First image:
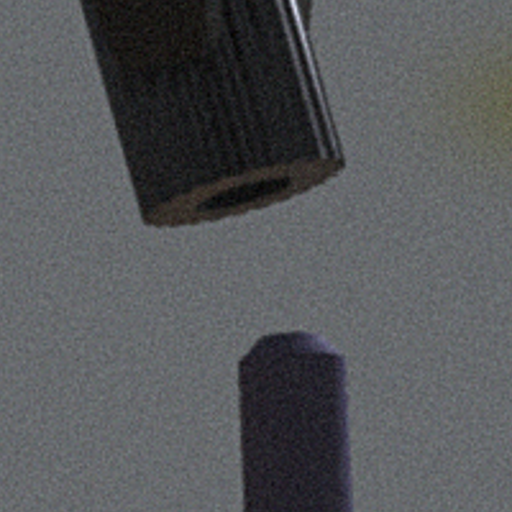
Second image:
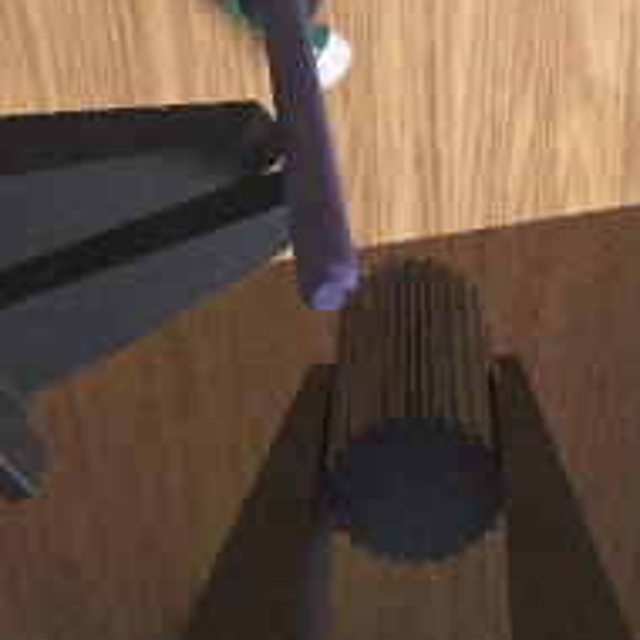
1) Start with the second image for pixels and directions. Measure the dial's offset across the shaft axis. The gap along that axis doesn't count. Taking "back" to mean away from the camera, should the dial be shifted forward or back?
back

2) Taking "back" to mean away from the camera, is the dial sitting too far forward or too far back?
too far forward

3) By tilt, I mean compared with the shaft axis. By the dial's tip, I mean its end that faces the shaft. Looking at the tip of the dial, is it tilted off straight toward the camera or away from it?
Away

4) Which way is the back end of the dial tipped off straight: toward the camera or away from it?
The back end is tipped toward the camera.

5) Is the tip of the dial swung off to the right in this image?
Yes.

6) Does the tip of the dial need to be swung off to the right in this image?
No.

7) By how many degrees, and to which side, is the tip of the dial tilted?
8° to the right

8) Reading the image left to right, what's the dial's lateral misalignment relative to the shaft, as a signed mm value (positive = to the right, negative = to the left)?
+7.8 mm
